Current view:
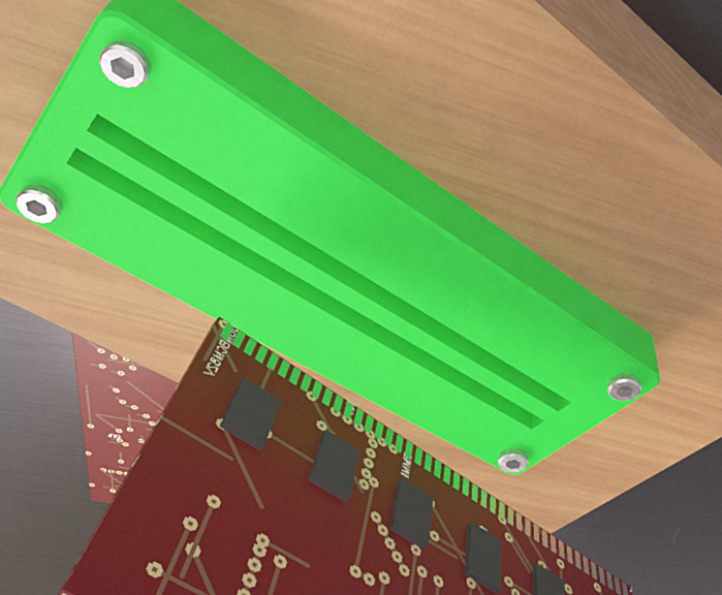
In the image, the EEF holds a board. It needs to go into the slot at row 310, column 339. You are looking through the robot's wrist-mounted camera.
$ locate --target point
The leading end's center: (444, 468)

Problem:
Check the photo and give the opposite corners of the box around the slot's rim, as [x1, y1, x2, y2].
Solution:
[67, 148, 543, 428]

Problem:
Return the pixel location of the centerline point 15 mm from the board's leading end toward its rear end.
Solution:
(437, 537)

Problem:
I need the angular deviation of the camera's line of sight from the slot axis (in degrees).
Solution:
45

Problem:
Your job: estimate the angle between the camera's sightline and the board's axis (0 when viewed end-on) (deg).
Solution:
43

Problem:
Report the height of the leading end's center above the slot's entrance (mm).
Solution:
17

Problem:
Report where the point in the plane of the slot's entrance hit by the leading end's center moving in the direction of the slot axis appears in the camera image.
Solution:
(450, 391)

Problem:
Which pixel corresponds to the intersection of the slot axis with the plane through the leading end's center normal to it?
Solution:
(321, 387)

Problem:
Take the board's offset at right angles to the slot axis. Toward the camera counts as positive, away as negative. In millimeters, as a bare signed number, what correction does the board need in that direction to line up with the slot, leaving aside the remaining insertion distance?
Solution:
17

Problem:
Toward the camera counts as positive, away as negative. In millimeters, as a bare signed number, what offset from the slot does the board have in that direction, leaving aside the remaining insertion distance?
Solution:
-17

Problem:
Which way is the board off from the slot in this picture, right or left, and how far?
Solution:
Right, 21 mm

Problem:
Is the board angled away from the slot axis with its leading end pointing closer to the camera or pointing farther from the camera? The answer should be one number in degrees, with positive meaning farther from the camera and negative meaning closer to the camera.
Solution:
12

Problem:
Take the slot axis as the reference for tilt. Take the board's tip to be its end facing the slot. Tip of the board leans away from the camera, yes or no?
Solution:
Yes

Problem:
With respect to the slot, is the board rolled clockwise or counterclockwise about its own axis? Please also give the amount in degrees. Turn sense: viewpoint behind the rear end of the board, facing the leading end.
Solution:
0 deg

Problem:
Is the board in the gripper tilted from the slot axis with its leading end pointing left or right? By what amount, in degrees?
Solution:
2 deg right

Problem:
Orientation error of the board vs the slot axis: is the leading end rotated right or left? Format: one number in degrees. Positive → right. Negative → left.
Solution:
2
